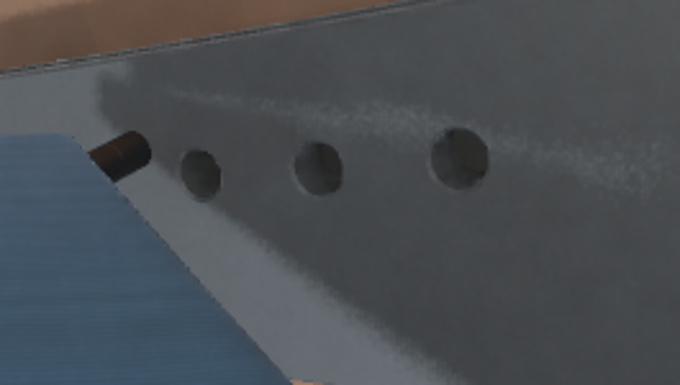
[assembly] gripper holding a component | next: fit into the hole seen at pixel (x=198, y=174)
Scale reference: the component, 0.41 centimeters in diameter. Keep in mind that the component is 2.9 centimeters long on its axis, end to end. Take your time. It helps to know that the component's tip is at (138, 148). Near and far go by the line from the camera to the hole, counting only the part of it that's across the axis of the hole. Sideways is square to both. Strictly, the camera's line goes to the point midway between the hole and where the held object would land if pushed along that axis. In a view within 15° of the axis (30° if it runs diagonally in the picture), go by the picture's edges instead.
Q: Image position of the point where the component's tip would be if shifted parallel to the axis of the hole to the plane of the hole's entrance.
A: (161, 139)

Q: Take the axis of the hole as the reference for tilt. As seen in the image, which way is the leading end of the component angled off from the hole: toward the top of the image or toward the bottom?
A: top

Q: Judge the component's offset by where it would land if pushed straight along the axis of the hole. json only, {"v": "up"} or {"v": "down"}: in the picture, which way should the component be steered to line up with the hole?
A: {"v": "down"}

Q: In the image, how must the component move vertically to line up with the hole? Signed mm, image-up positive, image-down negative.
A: -5.1 mm

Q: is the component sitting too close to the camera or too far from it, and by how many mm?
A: too far from the camera, 3.1 mm

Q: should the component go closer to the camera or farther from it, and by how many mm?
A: closer to the camera, 3.1 mm
